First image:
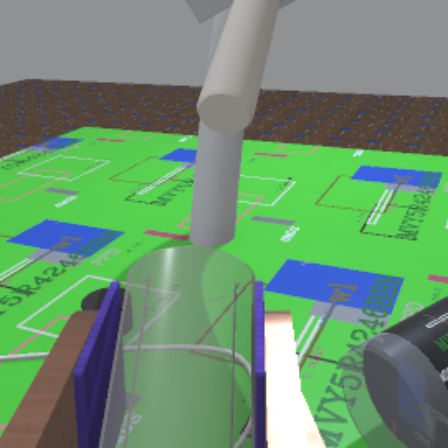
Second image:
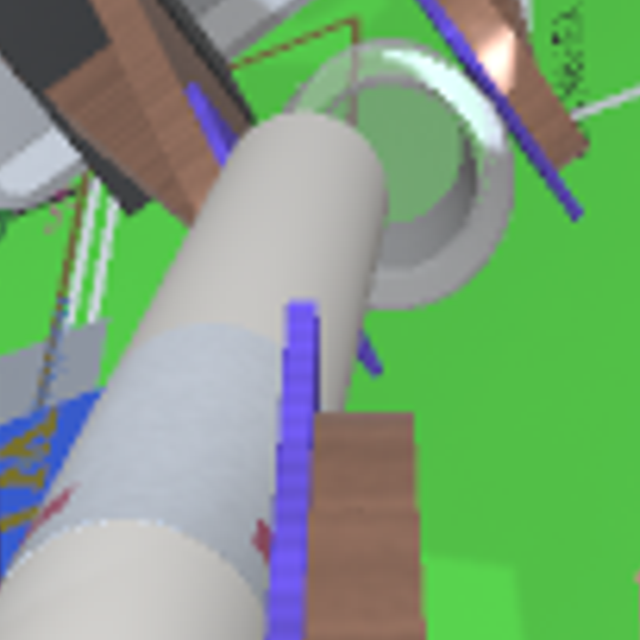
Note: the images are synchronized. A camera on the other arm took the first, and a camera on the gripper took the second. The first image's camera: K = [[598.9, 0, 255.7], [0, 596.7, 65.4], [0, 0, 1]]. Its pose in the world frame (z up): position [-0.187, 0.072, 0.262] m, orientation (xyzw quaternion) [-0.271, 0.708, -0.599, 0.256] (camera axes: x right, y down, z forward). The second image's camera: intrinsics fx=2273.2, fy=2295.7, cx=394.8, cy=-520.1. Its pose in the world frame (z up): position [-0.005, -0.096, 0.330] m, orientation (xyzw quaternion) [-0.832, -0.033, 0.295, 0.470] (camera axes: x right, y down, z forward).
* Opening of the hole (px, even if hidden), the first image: (192, 278)
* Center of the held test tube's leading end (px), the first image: (224, 114)
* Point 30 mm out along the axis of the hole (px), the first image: (204, 138)
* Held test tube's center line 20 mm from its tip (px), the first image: (241, 56)
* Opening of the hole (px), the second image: (389, 177)
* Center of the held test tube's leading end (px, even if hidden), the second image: (304, 195)
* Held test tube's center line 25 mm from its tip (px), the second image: (263, 308)
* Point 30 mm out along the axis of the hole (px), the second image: (390, 209)
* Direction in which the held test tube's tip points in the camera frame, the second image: [0.06, 0.06, 1.00]
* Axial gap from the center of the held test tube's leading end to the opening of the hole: 32.7 mm
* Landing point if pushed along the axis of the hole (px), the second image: (318, 163)
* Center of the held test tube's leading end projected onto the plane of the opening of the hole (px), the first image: (216, 264)

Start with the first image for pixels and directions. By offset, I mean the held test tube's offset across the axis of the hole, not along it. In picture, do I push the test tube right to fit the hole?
No

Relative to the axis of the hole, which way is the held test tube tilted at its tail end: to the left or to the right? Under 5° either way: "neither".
Right

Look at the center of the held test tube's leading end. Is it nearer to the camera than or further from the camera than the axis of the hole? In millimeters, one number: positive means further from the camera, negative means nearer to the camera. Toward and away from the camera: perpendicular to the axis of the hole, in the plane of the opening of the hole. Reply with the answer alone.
-4.7

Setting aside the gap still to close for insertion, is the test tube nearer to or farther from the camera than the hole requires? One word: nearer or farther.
nearer

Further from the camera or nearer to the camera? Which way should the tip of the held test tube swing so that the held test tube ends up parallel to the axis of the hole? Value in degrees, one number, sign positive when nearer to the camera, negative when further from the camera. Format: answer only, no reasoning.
-5.2

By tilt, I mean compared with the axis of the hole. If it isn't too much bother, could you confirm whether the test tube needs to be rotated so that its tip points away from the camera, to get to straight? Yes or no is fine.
Yes
